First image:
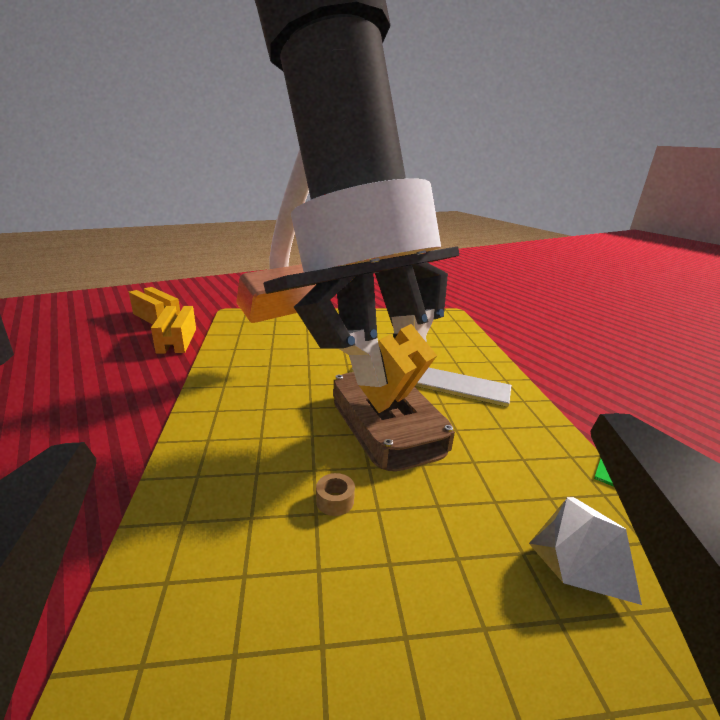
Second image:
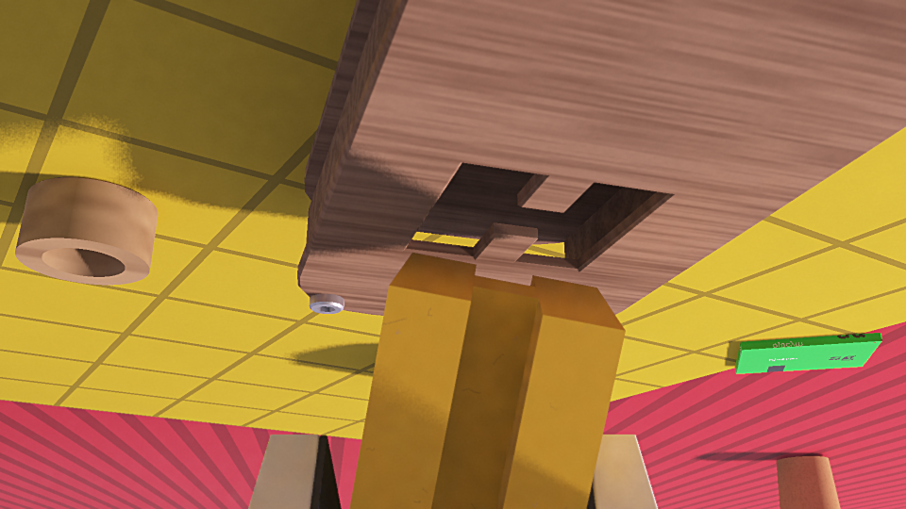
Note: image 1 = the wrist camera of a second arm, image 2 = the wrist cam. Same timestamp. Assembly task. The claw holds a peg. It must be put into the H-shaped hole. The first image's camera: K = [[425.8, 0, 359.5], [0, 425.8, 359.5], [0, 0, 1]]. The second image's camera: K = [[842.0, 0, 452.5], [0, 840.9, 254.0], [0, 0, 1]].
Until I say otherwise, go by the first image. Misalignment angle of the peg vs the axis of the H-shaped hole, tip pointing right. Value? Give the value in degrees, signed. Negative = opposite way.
-14
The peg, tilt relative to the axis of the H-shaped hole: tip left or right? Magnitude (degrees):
Left, 14°
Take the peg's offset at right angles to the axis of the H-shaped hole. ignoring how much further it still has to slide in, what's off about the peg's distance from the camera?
it's too far
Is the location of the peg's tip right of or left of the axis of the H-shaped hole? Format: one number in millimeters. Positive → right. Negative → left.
-6.3
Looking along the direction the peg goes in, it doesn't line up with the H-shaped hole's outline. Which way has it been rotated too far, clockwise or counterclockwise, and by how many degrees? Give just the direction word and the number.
counterclockwise 17
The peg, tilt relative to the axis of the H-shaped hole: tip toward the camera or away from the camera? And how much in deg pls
Away, 30°
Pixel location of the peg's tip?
[382, 390]
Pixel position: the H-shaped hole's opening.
[390, 405]
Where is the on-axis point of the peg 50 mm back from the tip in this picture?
[408, 348]
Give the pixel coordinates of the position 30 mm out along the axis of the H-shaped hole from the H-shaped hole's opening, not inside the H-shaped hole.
[394, 364]
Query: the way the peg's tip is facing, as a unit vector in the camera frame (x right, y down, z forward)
[-0.23, 0.51, 0.83]
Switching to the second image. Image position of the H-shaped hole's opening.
[528, 225]
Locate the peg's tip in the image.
[505, 286]
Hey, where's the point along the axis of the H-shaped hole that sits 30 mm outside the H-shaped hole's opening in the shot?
[538, 479]
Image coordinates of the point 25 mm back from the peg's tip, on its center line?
[463, 496]
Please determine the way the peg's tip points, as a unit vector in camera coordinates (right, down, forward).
[0.18, -0.97, -0.15]
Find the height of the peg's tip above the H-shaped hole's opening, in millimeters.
10.0 mm
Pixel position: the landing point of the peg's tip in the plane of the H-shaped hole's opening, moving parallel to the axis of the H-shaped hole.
[503, 205]
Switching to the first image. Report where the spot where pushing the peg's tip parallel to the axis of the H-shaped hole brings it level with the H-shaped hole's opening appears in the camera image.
[381, 403]
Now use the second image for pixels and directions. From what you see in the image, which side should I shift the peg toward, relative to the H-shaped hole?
The right
